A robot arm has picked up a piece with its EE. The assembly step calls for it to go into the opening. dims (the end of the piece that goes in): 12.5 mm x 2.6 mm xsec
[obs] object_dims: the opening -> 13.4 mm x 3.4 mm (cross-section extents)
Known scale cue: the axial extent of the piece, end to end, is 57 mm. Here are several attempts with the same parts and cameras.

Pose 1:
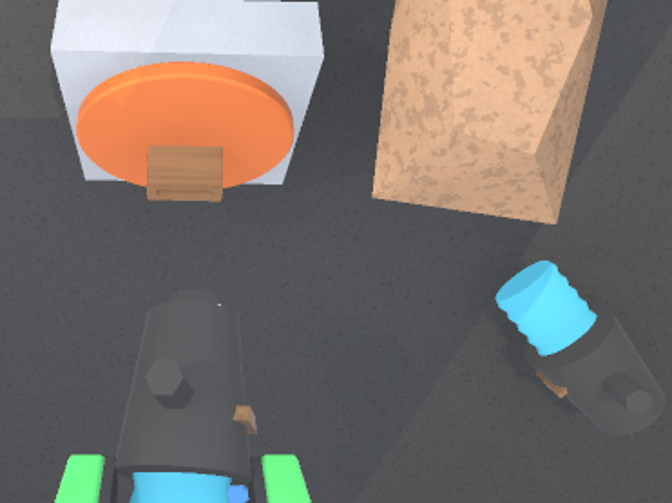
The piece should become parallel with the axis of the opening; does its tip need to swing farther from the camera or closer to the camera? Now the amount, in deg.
Closer, 6°
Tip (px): (194,291)

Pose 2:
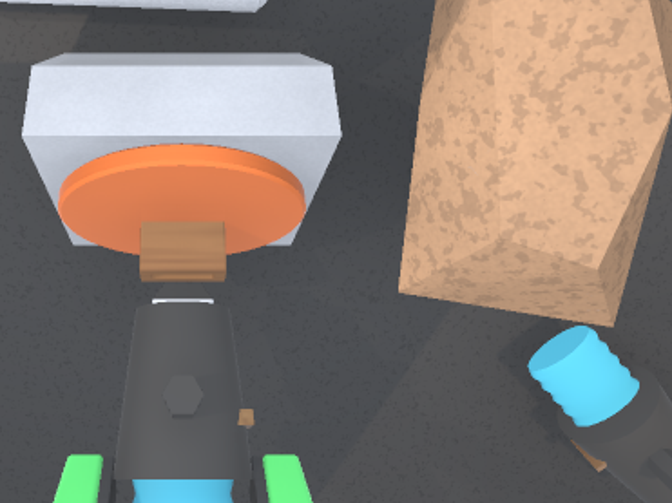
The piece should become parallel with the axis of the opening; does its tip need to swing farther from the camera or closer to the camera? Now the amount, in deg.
0°
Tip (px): (182,283)

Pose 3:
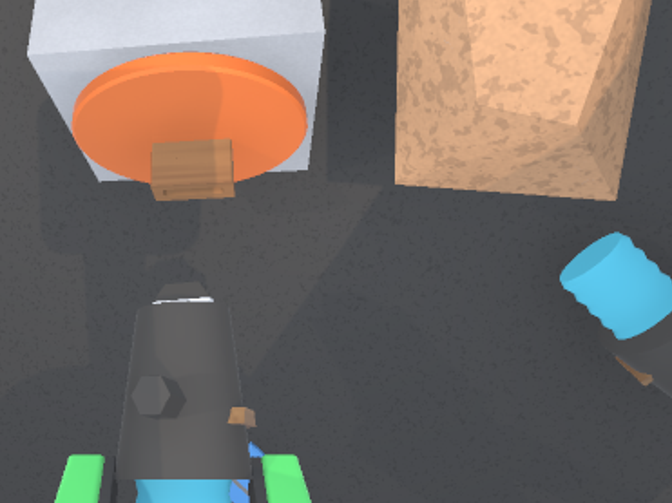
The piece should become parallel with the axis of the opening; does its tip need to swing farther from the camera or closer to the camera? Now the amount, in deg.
0°
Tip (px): (182,283)

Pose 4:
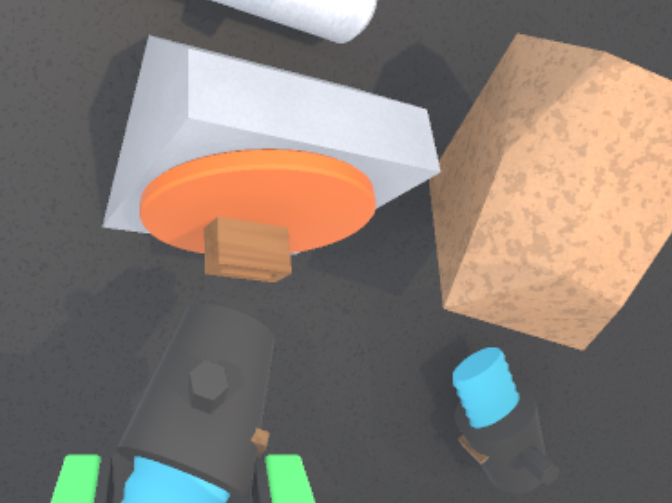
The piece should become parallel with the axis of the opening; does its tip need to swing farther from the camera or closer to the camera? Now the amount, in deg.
Closer, 12°
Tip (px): (237,301)

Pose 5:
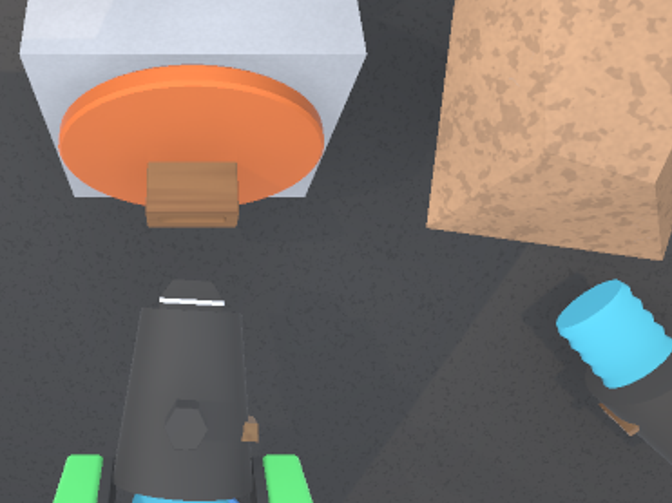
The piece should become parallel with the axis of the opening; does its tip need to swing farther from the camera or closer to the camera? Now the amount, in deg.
Farther, 14°
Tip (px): (192,280)

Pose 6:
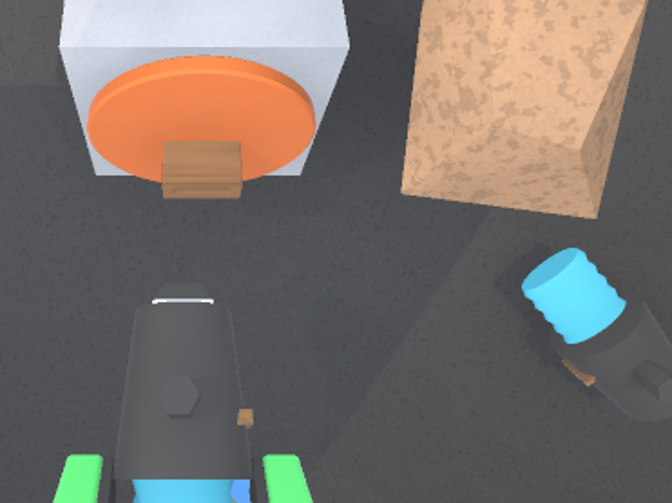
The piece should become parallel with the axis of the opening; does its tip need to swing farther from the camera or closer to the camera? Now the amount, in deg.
0°
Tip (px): (182,283)

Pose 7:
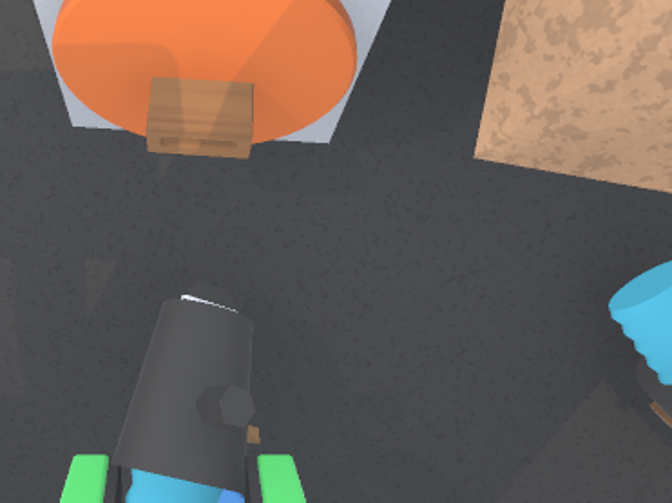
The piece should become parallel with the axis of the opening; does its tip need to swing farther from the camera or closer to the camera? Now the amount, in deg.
0°
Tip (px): (212,287)

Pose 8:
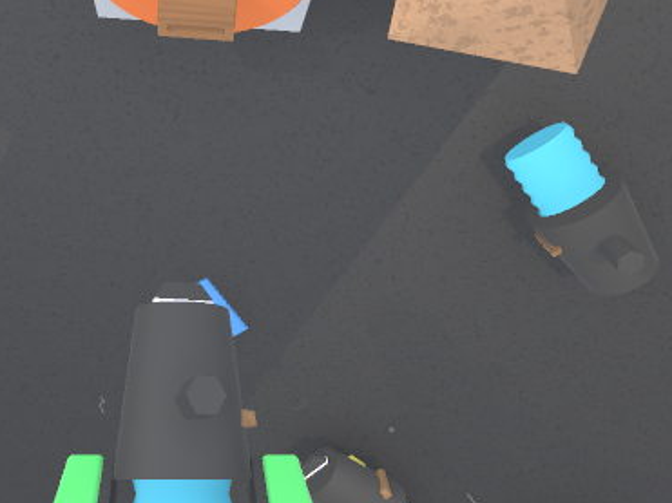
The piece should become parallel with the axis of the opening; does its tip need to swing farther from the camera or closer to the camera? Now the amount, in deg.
Closer, 10°
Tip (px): (182,283)
